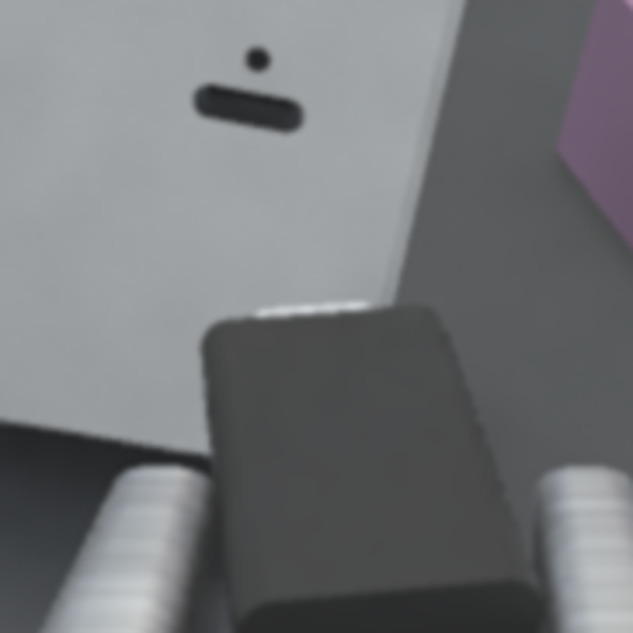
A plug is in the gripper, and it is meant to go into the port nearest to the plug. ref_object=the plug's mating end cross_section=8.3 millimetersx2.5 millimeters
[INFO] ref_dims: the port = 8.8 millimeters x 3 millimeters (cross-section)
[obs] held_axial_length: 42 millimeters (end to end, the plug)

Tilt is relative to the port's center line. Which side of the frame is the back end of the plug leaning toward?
Right
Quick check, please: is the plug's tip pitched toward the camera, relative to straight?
No
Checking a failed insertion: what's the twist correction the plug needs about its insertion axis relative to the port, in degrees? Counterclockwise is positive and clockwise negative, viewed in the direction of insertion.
-13°
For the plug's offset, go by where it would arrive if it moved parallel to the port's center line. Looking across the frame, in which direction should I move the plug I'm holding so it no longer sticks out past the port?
To the left.
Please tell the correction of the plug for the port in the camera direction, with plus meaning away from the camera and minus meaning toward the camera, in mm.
+2.1 mm
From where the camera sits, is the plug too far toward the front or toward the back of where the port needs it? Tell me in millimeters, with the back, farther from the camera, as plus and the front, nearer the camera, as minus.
-2.1 mm
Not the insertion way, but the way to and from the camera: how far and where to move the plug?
2.1 mm farther from the camera
